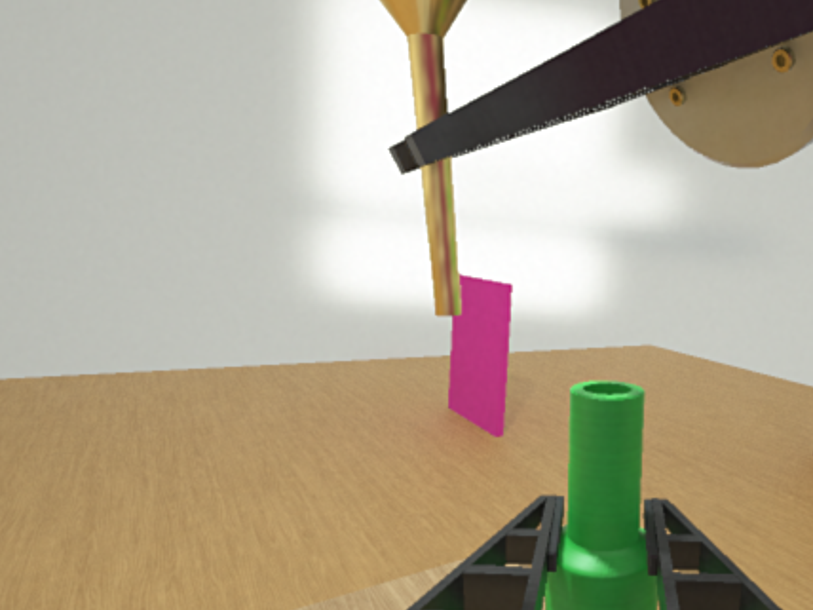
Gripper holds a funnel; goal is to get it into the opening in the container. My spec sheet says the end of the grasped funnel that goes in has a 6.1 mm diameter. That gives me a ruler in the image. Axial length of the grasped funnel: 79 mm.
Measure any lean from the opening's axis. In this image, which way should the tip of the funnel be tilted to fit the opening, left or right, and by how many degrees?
Left, 3 degrees
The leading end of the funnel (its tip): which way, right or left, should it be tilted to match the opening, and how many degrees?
Left, 3°
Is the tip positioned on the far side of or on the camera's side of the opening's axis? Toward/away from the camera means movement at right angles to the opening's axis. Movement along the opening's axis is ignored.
Camera's side
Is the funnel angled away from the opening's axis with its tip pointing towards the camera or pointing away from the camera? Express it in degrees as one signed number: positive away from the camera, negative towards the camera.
5
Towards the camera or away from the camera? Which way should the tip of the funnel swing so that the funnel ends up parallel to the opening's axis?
Towards
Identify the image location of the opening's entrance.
(607, 388)
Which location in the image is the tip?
(448, 313)
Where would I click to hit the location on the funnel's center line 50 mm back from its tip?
(423, 19)
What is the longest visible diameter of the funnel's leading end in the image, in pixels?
27 px
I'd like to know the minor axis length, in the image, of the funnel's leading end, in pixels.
5 px
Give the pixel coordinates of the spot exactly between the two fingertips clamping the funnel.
(405, 156)
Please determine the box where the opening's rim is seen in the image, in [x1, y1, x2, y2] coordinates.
[582, 383, 631, 394]
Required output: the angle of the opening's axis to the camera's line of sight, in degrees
76°
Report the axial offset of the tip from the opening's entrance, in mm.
17.9 mm
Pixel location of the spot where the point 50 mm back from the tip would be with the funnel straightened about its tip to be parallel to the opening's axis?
(446, 29)
